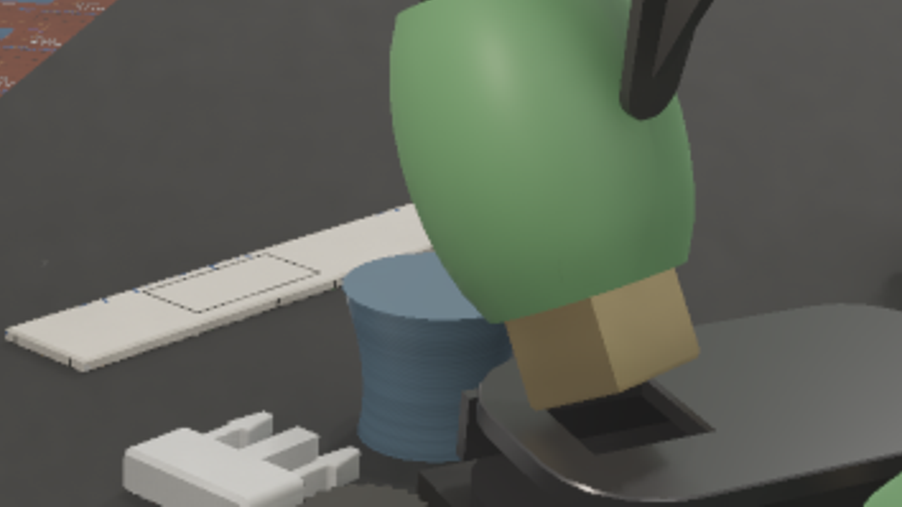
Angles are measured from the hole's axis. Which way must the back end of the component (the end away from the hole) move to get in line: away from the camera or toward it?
Toward it
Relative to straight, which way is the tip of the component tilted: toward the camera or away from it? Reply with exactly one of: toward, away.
toward
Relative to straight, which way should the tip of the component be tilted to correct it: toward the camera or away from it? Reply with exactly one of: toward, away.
away
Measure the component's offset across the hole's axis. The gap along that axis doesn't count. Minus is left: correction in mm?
1 mm
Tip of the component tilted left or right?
Right
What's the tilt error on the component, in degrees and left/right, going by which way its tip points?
24° right
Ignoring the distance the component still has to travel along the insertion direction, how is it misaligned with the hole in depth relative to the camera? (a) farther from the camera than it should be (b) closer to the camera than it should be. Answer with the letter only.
b
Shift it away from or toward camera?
Away
